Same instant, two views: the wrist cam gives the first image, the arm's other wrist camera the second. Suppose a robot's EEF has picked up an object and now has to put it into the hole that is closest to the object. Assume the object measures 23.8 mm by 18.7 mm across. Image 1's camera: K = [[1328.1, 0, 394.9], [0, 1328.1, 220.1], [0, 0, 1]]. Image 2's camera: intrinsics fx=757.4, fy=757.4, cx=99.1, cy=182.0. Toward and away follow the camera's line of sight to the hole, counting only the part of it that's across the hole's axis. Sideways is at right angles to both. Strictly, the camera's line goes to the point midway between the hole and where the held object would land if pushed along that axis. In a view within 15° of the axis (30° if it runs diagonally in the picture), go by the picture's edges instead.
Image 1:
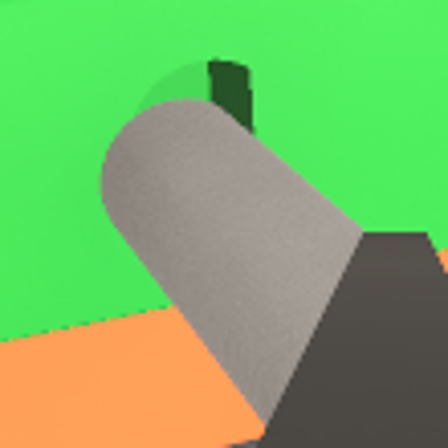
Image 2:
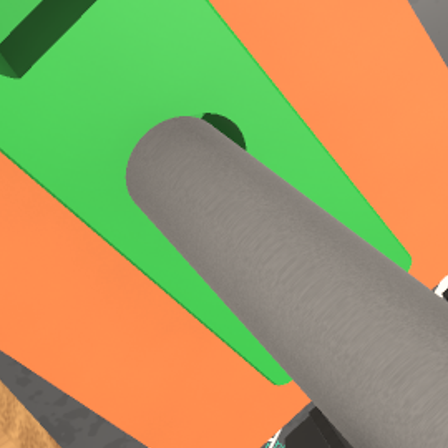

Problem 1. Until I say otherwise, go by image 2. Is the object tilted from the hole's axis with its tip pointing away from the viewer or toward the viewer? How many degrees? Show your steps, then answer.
Tip at (173, 165)
50 mm back along its center line: (308, 288)
If it were straight, that would be at (295, 289)
The difference has a component of 8.8 px away from the viewer
At about 4.29 px/mm, that's 8.8 / 4.29 = 2.1 mm
Its back end leans asin(2.1 / 50) = 2° that way, so its tip points toward the viewer
Answer: Toward, 2 deg
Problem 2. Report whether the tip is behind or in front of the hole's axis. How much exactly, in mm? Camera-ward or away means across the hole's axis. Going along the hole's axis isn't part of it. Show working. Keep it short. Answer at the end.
Image 2: tip at (173, 165), hole at (198, 163)
Image 1: tip at (177, 174), hole at (209, 138)
Let g be the gap along the axis, d the offset away from image 2's camera, and s the offset downward in image 2
s ≈ 4.0 mm
In image 2 it looks -3.7 mm out along the axis: 0.59 g + 0.81 d - 0.02 s = -3.7
In image 1 it looks -6.9 mm across the axis (right is positive): 0.84 d - 0.54 s = -6.9
Solving: g = 1.6 mm, d = -5.6 mm
Answer: In front, 5.6 mm
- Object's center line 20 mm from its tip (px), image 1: (223, 222)
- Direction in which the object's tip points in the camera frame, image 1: [-0.44, -0.36, 0.82]
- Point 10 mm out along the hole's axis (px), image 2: (218, 182)
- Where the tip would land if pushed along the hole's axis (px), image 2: (170, 162)
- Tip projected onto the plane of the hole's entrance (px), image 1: (174, 170)
